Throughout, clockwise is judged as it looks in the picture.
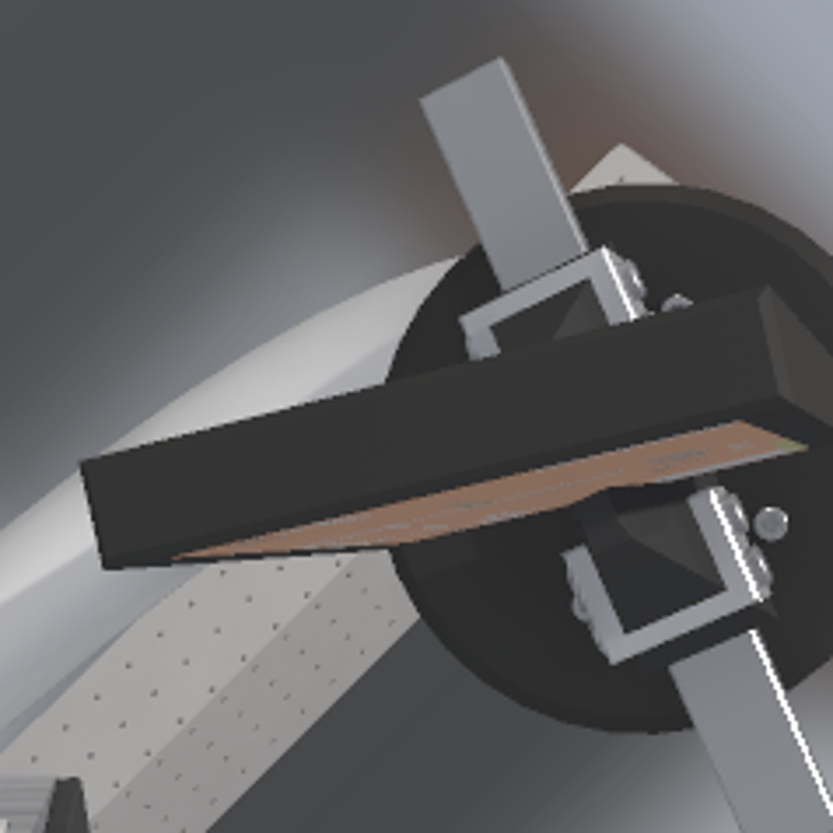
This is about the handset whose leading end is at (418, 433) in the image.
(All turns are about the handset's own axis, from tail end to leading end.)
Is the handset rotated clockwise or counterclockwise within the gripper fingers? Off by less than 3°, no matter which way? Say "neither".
clockwise
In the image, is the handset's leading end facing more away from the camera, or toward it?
toward
